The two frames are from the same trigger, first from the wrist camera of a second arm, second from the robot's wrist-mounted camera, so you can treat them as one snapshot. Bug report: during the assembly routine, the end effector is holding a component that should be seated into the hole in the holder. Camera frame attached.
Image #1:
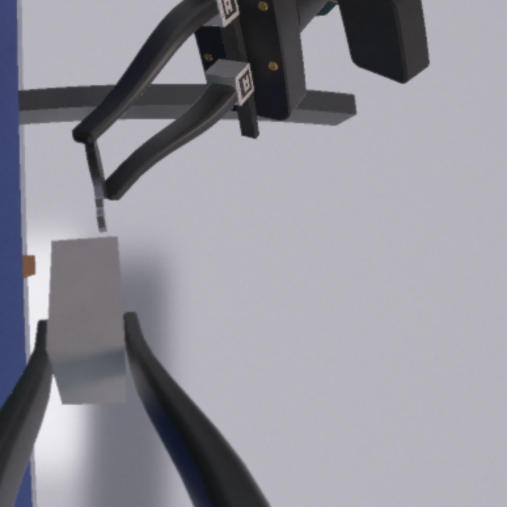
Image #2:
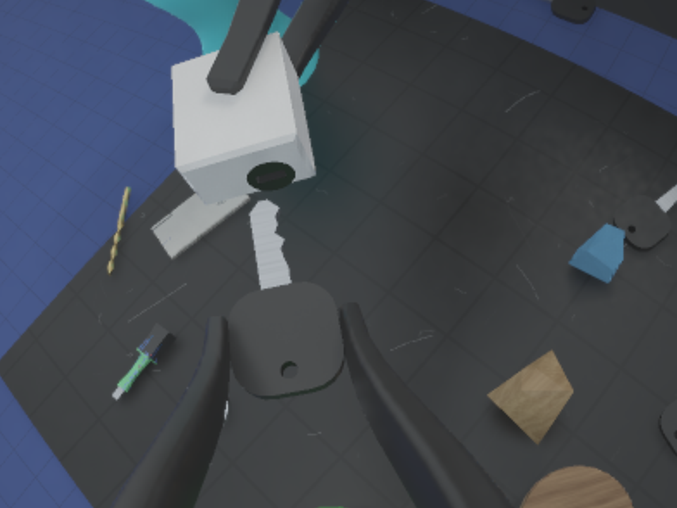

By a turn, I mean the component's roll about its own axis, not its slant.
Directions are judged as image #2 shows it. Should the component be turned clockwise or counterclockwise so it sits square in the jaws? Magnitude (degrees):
Clockwise, 7.4°
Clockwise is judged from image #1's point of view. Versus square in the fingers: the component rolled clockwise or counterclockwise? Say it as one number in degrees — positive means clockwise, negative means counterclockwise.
7.4
